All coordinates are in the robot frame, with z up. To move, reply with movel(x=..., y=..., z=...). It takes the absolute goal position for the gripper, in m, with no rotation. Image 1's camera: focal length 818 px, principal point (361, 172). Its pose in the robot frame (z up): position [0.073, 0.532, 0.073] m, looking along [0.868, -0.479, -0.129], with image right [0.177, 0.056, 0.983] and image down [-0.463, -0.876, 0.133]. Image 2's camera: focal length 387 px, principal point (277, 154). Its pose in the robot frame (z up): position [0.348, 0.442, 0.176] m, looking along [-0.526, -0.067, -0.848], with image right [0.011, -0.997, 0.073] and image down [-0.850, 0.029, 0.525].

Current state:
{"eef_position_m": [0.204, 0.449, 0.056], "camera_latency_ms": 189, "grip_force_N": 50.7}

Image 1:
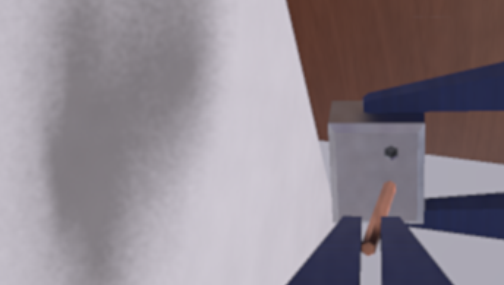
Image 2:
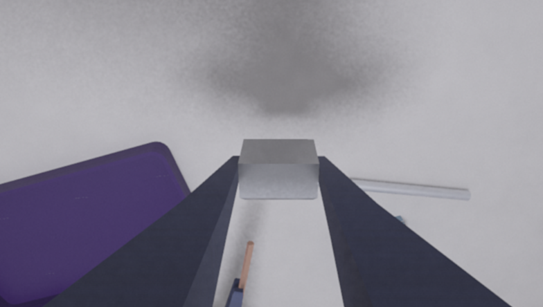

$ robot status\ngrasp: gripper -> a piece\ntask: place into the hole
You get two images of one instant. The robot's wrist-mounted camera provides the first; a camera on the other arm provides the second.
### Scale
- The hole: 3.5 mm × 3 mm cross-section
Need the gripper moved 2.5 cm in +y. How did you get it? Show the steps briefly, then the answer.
Now at [0.204, 0.449, 0.056]
Move by [0.000, 0.025, 0.000]
x: 0.204 + 0.000 = 0.204
y: 0.449 + 0.025 = 0.474
z: 0.056 + 0.000 = 0.056
Answer: movel(x=0.204, y=0.474, z=0.056)

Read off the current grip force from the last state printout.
50.7 N
